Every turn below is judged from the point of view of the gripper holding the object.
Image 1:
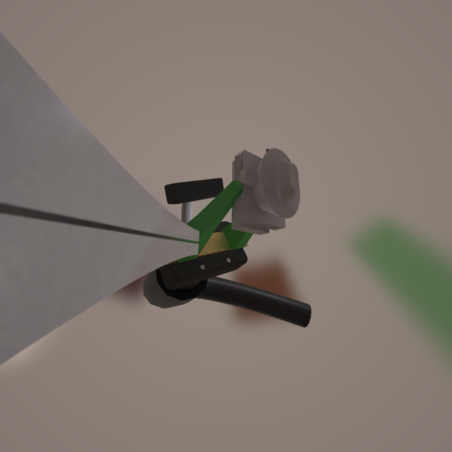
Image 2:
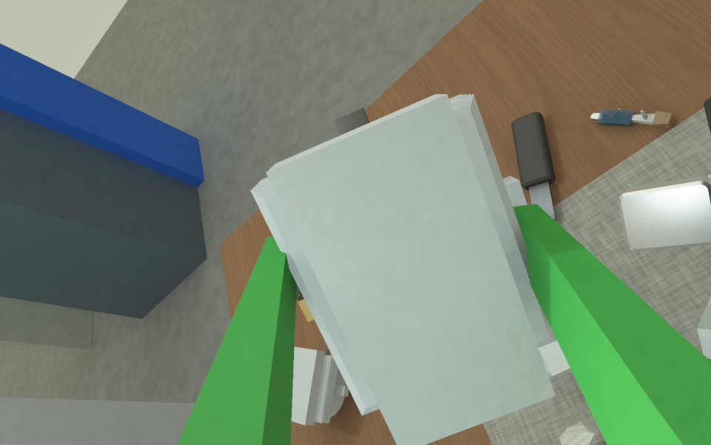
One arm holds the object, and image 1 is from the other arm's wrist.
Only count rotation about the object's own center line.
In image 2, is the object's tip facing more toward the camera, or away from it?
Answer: away

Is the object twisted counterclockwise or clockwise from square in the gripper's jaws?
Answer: counterclockwise
